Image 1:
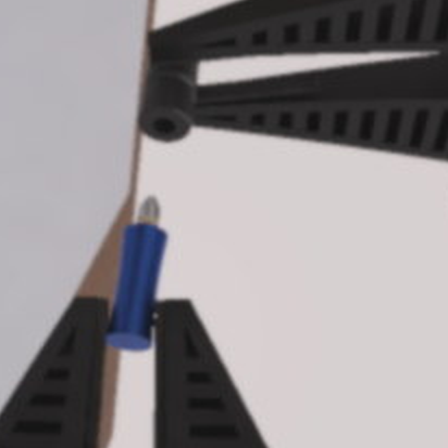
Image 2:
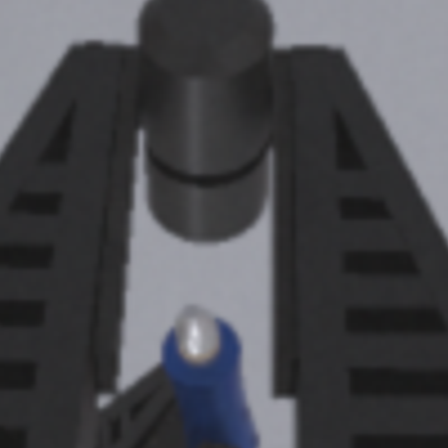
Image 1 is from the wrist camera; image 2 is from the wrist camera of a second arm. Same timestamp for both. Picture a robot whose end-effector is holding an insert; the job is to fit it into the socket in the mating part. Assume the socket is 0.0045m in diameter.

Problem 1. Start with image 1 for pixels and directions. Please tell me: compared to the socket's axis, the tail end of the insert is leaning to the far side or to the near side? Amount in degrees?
Far side, 6.2°
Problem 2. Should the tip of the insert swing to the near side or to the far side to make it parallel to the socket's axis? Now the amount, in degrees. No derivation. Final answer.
Far side, 6.2°
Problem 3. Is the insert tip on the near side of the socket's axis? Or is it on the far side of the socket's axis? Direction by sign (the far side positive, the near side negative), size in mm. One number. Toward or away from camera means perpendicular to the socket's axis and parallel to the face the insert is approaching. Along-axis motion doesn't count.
-1.5
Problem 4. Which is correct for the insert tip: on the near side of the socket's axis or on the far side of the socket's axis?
Near side
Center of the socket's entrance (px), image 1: [164, 126]
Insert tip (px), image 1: [151, 197]
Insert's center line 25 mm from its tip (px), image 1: [131, 326]
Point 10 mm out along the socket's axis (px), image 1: [157, 165]
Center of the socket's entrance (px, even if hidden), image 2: [206, 195]
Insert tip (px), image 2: [191, 310]
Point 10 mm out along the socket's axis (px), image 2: [207, 260]
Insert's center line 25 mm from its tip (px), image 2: [219, 430]
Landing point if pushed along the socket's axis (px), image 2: [189, 196]
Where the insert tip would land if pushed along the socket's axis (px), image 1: [163, 120]
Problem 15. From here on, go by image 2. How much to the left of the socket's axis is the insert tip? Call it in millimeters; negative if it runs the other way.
1.5
